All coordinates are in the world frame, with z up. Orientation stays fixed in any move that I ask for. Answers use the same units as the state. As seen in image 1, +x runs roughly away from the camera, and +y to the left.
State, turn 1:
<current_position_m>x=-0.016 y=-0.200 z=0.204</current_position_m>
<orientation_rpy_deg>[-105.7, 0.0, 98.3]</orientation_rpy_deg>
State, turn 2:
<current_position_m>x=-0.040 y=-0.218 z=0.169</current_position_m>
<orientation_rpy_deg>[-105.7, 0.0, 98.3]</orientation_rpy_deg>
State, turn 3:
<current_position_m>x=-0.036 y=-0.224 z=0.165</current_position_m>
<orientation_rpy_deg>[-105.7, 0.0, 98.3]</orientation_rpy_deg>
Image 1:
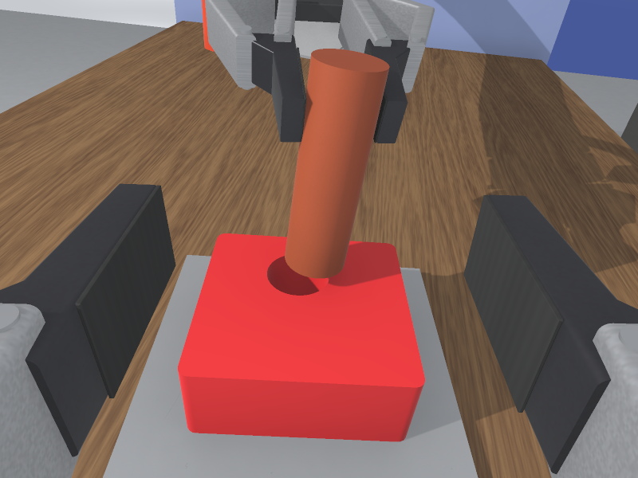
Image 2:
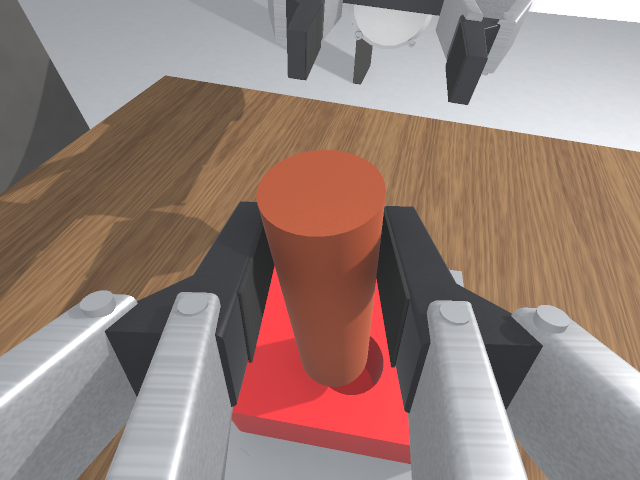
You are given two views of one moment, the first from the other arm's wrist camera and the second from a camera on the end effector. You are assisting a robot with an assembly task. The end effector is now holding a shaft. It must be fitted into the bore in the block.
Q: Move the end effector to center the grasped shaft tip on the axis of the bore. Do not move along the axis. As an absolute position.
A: x=-0.038 y=-0.217 z=0.165
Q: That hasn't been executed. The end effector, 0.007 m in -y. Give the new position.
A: x=-0.036 y=-0.231 z=0.165
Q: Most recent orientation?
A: [-105.7, 0.0, 98.3]
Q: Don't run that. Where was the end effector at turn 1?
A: x=-0.016 y=-0.200 z=0.204
